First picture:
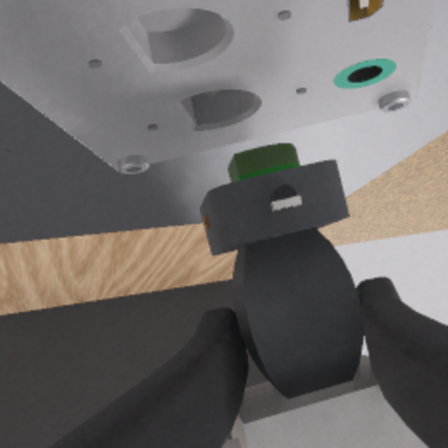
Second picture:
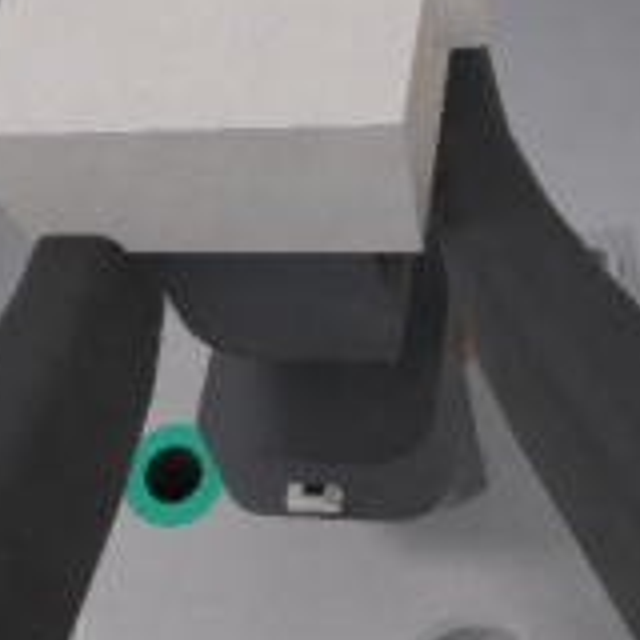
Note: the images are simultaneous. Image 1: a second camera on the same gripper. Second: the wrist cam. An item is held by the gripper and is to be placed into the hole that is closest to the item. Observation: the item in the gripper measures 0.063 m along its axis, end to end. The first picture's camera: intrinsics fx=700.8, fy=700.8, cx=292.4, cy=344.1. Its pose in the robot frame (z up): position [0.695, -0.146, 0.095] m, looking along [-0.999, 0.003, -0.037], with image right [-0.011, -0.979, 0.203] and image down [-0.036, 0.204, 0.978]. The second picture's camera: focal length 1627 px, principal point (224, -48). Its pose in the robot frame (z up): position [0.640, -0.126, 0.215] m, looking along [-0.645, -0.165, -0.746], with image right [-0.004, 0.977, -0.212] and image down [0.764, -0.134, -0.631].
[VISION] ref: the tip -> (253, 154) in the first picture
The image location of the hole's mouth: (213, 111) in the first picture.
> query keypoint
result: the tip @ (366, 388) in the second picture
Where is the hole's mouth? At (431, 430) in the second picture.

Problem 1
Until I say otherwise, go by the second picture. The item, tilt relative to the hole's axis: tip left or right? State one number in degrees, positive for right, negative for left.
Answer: 1
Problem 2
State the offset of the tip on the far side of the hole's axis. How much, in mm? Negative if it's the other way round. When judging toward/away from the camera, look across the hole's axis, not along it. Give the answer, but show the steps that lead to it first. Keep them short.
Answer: The second picture: tip at (366, 388), hole at (431, 430)
The first picture: tip at (253, 154), hole at (213, 111)
Let g be the gap along the axis, d the offset away from the second picture's camera, and s the offset to the right in the second picture
s ≈ -5.3 mm
In the second picture it looks 5.8 mm out along the axis: 0.41 g + 0.91 d + 0.03 s = 5.8
In the first picture it looks 9.0 mm out along the axis: 0.93 g + 0.35 d + 0.1 s = 9.0
Solving: g = 9.4 mm, d = 2.3 mm
Answer: 2.3
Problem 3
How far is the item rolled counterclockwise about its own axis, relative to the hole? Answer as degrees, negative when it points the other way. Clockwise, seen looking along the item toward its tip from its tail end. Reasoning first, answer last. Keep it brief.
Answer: Across its tip, its midline runs from (311, 387) to (423, 390)
Matched to the hole, that would run from (311, 399) to (423, 377)
So it's rolled about 14° clockwise
Answer: -14
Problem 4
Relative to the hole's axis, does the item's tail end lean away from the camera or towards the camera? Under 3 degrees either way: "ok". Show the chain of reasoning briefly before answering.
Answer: Tip at (366, 388)
50 mm back along its center line: (252, 61)
If it were straight, that would be at (278, 130)
The difference has a component of 79.3 px away from the camera
At about 9.47 px/mm, that's 79.3 / 9.47 = 8.4 mm
Its tail end leans asin(8.4 / 50) = 10° that way, so its tip points towards the camera
Answer: away
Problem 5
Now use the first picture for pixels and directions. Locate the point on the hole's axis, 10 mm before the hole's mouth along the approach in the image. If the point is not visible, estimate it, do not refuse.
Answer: (224, 162)
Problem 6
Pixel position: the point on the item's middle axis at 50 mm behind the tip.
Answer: (317, 404)
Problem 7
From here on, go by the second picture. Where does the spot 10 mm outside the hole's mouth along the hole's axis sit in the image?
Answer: (420, 391)
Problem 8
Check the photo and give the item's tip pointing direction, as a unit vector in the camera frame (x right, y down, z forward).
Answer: [0.25, 0.74, 0.62]
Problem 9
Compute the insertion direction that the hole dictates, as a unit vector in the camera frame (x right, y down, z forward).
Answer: [0.21, 0.63, 0.75]
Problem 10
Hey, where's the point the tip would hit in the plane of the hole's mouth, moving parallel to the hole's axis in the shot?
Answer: (379, 425)
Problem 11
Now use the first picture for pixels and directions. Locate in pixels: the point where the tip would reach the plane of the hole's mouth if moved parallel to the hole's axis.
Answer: (243, 107)
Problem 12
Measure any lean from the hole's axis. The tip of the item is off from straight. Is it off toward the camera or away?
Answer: toward
